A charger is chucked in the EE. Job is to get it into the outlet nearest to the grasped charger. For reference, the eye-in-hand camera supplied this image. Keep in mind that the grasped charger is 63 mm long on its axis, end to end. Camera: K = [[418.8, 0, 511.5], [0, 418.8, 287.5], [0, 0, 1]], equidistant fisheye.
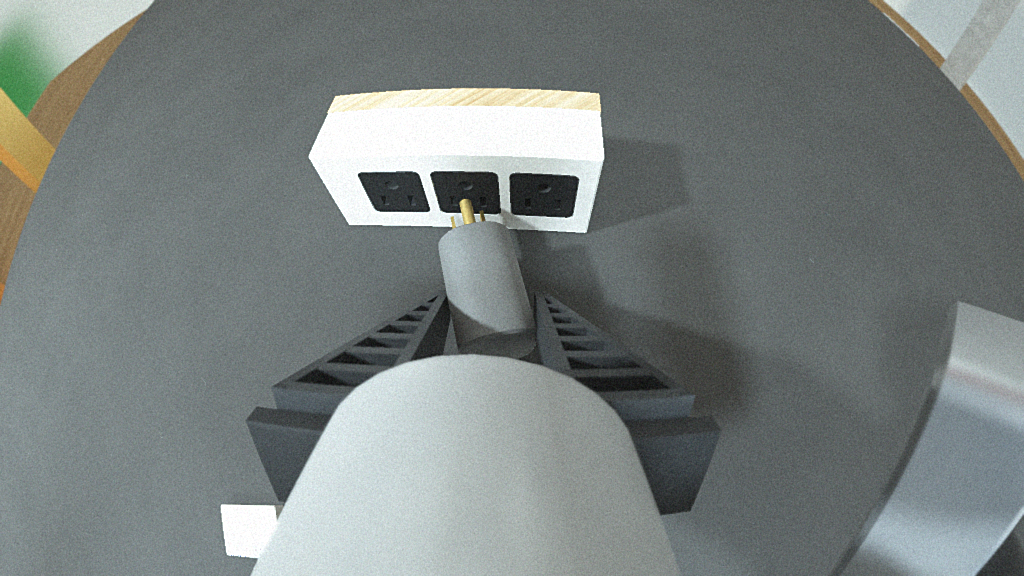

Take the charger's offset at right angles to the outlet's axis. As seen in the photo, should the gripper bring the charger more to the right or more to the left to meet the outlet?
It should bring it more to the left.
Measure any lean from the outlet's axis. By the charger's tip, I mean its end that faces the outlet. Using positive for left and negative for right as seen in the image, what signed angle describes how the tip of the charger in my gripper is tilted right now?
17°
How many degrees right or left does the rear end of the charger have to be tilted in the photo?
17° left.
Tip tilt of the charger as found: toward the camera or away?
As found, the tip is tilted 4° away from the camera.
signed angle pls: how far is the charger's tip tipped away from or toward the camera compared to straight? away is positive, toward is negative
+4°
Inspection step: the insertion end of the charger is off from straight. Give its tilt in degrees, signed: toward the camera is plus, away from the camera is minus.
-4°
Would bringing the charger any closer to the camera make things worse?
No
